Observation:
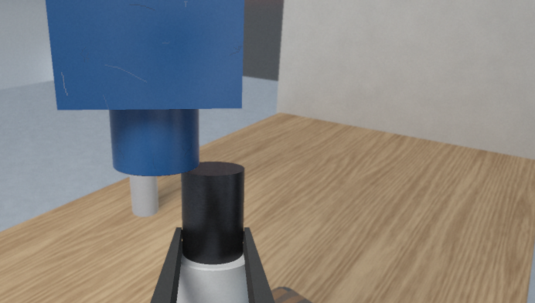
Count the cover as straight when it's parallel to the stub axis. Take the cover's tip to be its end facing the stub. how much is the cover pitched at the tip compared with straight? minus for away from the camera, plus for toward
-3°
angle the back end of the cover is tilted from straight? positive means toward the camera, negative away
+3°
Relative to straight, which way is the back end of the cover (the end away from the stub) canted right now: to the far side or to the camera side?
Camera side
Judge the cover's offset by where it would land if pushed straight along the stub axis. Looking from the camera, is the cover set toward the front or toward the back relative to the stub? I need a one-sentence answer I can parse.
It is set toward the front.
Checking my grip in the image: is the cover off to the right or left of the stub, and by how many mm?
Left, 21.7 mm
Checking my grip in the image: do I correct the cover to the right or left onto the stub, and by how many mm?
Right, 21.7 mm
